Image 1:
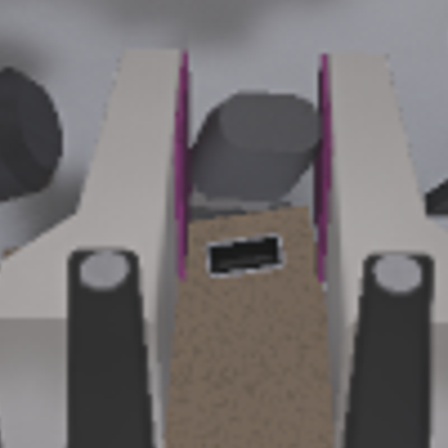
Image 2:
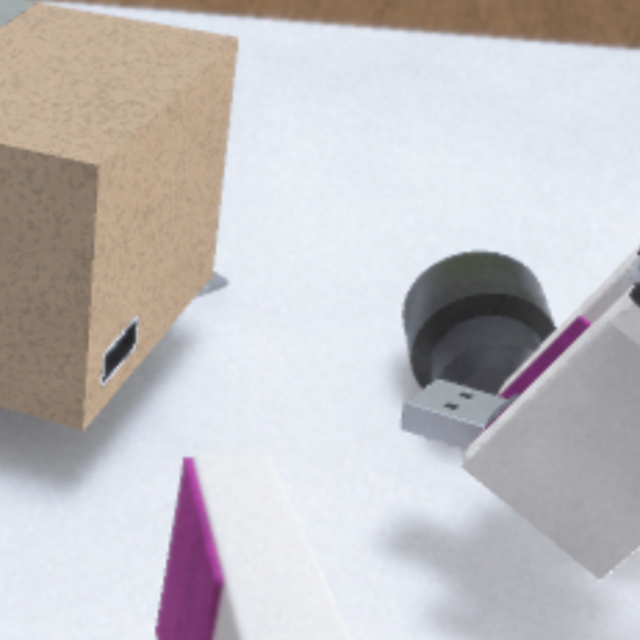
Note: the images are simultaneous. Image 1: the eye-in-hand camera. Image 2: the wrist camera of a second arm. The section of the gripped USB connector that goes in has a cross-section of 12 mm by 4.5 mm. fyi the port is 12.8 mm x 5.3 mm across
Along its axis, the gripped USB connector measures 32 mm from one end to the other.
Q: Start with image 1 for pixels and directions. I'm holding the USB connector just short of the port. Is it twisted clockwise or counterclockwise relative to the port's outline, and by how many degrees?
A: Clockwise, 9 degrees.
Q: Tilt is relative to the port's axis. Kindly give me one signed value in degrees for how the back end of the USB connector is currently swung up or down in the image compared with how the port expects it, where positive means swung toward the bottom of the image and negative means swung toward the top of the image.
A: +2°
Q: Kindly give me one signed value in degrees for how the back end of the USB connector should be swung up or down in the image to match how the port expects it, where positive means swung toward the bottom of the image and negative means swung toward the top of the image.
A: -2°
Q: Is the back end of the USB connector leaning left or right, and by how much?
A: Right, 11°
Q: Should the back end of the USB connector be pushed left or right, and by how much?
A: Left, 11°
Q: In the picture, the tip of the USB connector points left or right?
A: left
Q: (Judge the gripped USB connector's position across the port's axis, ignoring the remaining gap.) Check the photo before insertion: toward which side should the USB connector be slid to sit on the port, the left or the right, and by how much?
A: The right, 3 mm
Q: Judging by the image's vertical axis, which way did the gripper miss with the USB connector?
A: Down
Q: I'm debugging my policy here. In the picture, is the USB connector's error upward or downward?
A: Downward
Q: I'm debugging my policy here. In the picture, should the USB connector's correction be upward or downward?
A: Upward
